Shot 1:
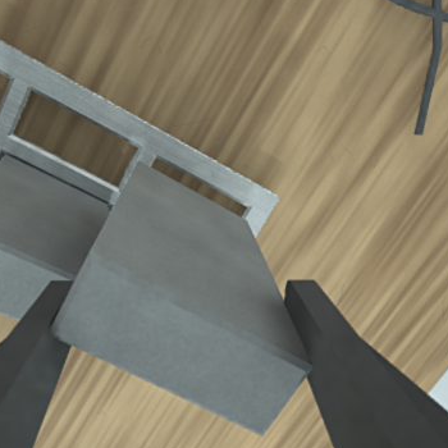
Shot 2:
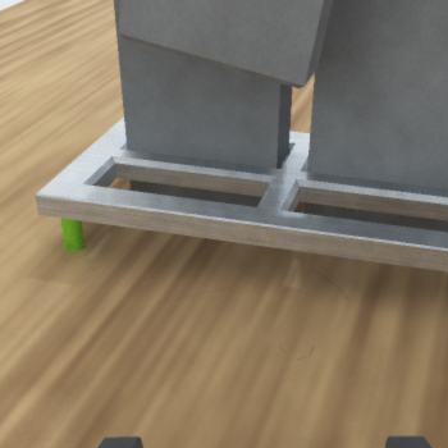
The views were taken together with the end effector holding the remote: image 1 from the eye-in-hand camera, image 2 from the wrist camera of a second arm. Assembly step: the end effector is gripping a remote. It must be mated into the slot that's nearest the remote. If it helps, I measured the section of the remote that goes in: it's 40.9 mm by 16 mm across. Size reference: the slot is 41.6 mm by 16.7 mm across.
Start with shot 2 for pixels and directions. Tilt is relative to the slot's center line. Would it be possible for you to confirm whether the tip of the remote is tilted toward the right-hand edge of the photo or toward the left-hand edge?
It is tilted toward the left-hand edge.
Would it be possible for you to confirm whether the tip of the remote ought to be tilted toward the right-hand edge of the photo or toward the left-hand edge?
It ought to be tilted toward the right-hand edge.
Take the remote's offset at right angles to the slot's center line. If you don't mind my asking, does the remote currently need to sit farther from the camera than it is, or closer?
farther
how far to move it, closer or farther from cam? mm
farther, 2 mm
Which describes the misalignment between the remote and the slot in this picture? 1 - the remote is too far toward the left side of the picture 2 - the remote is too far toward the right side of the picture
2
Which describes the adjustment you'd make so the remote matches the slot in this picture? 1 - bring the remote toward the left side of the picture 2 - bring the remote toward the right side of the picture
1
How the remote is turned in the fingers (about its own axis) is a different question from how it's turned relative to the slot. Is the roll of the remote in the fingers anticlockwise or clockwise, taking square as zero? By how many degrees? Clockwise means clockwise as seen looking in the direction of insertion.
Clockwise, 29.1°
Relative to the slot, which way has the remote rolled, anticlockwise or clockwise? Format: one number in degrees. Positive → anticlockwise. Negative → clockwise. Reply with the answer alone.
0.2
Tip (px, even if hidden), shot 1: (182, 211)
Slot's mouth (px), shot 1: (193, 202)
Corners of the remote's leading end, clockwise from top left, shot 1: (140, 164), (242, 221), (221, 255), (121, 201)
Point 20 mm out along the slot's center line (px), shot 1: (203, 216)
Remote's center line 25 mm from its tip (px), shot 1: (182, 230)
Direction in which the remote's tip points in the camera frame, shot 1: [0.01, -0.37, 0.93]
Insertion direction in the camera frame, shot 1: [-0.15, -0.40, 0.90]
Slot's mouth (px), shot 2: (181, 180)
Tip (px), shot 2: (220, 57)
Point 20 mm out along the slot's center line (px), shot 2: (177, 92)
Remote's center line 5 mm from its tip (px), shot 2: (224, 31)
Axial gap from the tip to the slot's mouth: 28 mm
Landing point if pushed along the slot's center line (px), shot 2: (220, 184)
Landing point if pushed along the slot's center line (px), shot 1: (170, 192)
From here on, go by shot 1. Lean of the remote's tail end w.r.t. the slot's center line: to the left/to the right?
Left
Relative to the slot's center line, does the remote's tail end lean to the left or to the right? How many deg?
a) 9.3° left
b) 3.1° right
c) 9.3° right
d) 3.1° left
a
